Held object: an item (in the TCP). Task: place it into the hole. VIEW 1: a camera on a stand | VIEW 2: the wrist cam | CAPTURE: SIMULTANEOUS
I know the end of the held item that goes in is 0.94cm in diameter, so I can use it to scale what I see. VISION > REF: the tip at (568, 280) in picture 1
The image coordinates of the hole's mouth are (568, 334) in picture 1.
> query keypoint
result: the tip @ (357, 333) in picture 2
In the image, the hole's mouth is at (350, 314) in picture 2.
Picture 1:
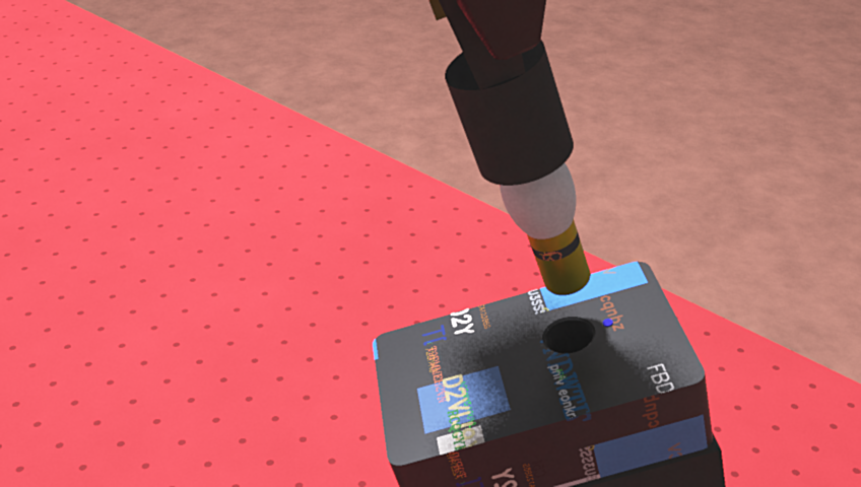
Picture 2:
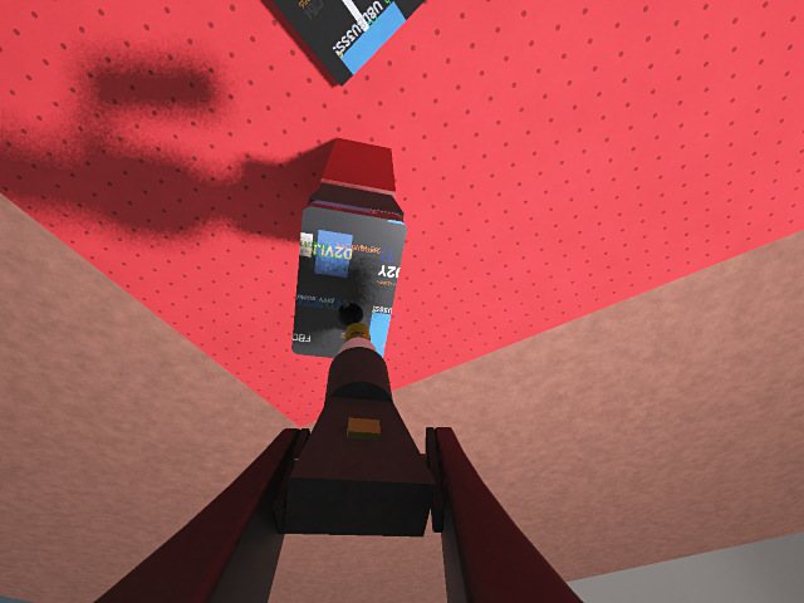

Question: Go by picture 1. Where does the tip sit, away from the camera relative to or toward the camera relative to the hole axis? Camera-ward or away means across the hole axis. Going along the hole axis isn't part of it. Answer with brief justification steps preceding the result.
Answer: Picture 1: tip at (568, 280), hole at (568, 334)
Picture 2: tip at (357, 333), hole at (350, 314)
Let g be the gap along the axis, d the offset away from picture 1's camera, and s the offset to the right in picture 1
s ≈ 2.2 mm
In picture 1 it looks 10.5 mm out along the axis: 0.74 g + 0.68 d - 0.01 s = 10.5
In picture 2 it looks 3.4 mm across the axis (right is positive): 0.99 d - 0.17 s = 3.4
Solving: g = 10.7 mm, d = 3.8 mm
So: Away
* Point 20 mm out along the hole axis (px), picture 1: (551, 258)
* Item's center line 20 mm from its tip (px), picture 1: (541, 201)
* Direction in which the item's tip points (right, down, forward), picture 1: [0.33, 0.75, 0.57]
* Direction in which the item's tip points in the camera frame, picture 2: [-0.12, -0.31, 0.94]
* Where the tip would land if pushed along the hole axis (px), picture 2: (358, 321)
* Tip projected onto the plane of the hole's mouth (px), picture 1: (576, 320)
